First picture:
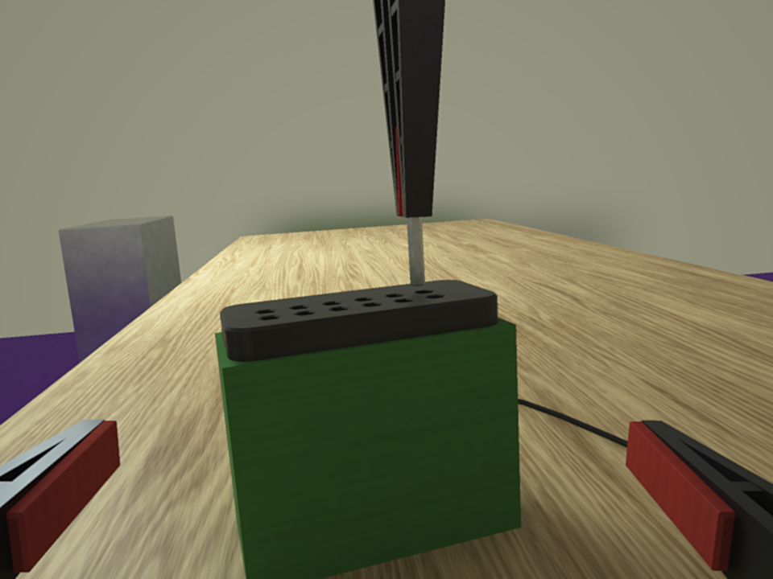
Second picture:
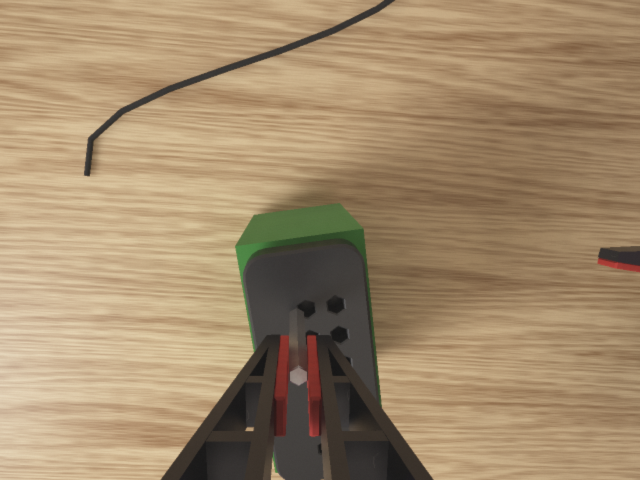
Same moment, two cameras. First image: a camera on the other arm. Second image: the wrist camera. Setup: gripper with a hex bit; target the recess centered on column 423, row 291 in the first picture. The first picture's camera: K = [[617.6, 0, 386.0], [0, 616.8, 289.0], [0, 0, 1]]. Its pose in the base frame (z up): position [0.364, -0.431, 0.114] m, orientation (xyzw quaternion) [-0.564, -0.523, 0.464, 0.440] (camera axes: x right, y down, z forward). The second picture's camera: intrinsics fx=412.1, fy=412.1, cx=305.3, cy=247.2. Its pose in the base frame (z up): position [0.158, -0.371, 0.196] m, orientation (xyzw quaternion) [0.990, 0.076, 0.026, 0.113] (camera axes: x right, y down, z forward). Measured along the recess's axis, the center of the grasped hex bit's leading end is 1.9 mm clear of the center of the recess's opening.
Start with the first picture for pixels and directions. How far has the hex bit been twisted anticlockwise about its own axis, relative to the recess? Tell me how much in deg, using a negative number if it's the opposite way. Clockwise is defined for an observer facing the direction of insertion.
-8

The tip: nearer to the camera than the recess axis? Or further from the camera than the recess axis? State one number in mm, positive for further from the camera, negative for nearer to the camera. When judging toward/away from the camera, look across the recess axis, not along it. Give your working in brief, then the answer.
The first picture: tip at (417, 284), recess at (423, 291)
The second picture: tip at (296, 315), recess at (306, 309)
Let g be the gap along the axis, d the offset away from the first picture's camera, and s the offset to the right in the first picture
s ≈ -1.8 mm
In the first picture it looks 2.4 mm out along the axis: 0.98 g + 0.19 d = 2.4
In the second picture it looks -3.3 mm across the axis (right is positive): -0.95 d + 0.31 s = -3.3
Solving: g = 1.9 mm, d = 2.9 mm
Answer: 2.9

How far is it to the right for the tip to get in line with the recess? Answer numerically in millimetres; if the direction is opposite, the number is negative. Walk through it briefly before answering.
Tip at (417, 284), recess at (423, 291)
Gap along the axis ≈ 1.9 mm
Pushed straight in, it lands at (418, 290)
Its miss has a component of 5.5 px to the left
Scale that way ≈ 3.1 px/mm
Offset = 5.5 / 3.1 = 1.8 mm
Answer: 1.8
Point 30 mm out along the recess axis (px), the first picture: (418, 197)
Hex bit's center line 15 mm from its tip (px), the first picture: (415, 238)
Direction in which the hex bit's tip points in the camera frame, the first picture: [0.06, 0.98, 0.18]
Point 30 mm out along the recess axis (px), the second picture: (311, 356)
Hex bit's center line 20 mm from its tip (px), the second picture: (297, 345)
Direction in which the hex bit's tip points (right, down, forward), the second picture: [-0.03, -0.23, 0.97]
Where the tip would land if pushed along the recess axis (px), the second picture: (296, 312)

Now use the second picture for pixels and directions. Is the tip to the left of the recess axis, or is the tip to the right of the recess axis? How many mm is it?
3.2 mm left

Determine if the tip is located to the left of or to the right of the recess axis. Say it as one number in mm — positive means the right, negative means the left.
-3.2
